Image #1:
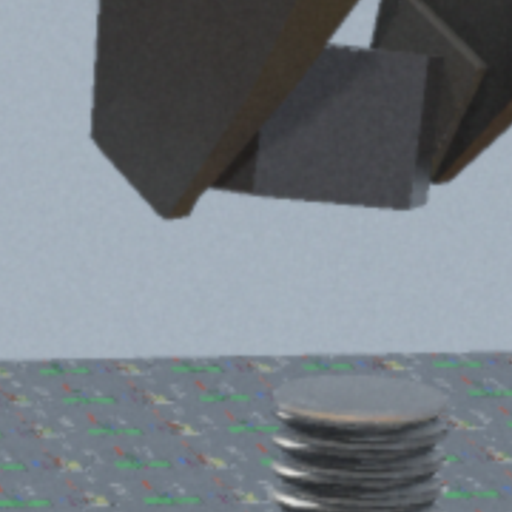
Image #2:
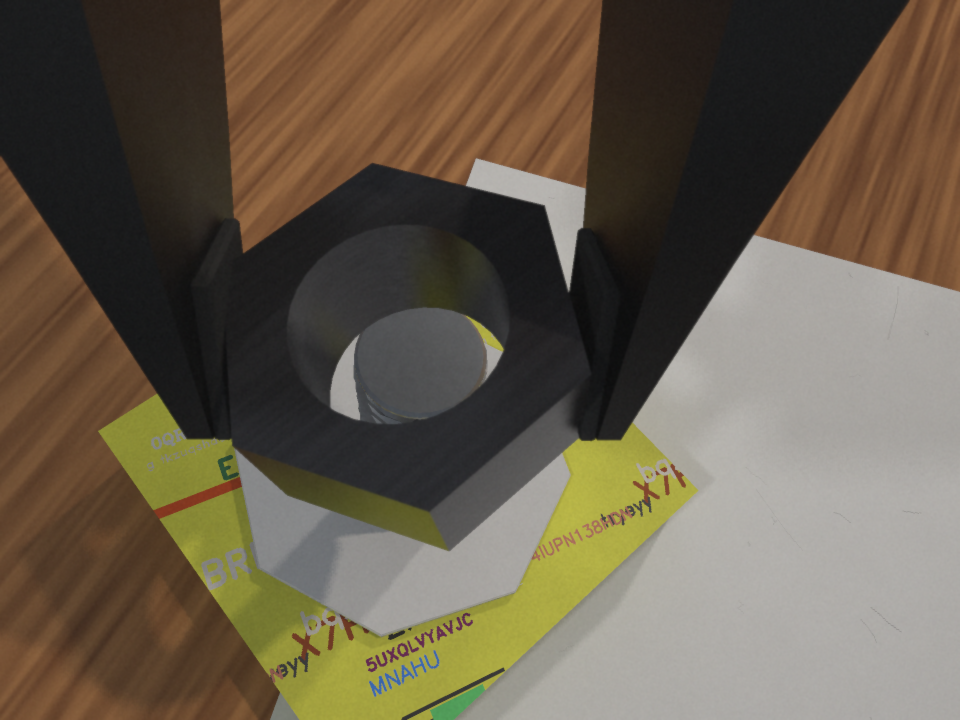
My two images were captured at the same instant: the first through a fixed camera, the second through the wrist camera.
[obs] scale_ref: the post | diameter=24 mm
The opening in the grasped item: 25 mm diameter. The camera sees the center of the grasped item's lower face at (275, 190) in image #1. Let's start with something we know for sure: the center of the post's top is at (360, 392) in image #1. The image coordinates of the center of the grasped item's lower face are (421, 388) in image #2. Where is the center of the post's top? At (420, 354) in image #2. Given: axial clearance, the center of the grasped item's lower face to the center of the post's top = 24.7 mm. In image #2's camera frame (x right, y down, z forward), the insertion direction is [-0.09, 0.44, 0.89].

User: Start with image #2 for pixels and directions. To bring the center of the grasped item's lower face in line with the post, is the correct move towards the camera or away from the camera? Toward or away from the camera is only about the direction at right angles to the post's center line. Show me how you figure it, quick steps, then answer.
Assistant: Image #2: bottom at (421, 388), post at (420, 354)
Image #1: bottom at (275, 190), post at (360, 392)
Let g be the gap along the axis, d the offset away from image #2's camera, and s the offset to the right in image #2
s ≈ 0.3 mm
In image #2 it looks -4.6 mm out along the axis: 0.45 g + 0.89 d = -4.6
In image #1 it looks 26.9 mm out along the axis: 0.98 g - 0.16 d - 0.14 s = 26.9
Solving: g = 24.6 mm, d = -17.6 mm
So: Away
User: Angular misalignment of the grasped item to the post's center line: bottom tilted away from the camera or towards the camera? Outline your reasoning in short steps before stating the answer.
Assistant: Bottom at (421, 388)
20 mm back along its center line: (398, 320)
If it were straight, that would be at (424, 315)
The difference has a component of 4.7 px towards the camera
At about 7.8 px/mm, that's 4.7 / 7.8 = 0.6 mm
Its rear end leans asin(0.6 / 20) = 2° that way, so its bottom points away from the camera
So: Away
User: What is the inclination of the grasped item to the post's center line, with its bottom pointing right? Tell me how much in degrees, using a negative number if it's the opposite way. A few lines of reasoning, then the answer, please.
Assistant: Bottom at (421, 388)
20 mm back along its center line: (398, 320)
If it were straight, that would be at (424, 315)
The difference has a component of 26.5 px left
At about 8.98 px/mm, that's 26.5 / 8.98 = 3.0 mm
Its rear end leans asin(3.0 / 20) = 9° that way, so its bottom points right
So: 9
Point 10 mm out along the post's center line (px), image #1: (362, 318)
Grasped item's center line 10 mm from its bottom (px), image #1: (284, 117)
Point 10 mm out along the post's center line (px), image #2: (421, 327)
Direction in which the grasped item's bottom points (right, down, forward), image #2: [0.06, 0.42, 0.91]
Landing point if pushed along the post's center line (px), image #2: (418, 450)
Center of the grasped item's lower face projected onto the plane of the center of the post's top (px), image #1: (271, 369)
